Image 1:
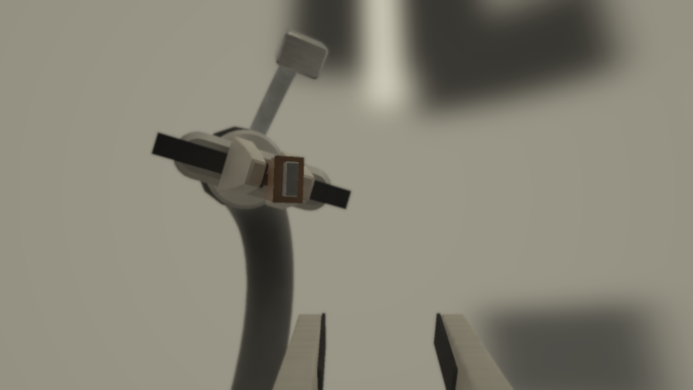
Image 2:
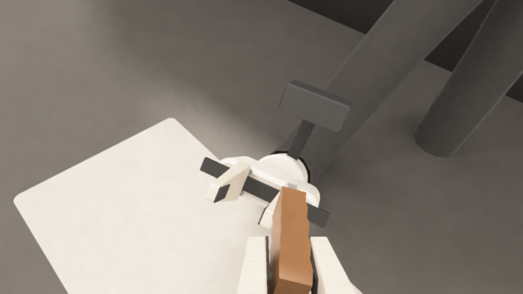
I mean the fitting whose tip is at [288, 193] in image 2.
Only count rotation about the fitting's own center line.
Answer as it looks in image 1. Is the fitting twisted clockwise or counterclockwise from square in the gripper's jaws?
Counterclockwise
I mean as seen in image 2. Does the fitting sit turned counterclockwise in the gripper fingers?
No
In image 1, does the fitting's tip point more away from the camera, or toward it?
Toward
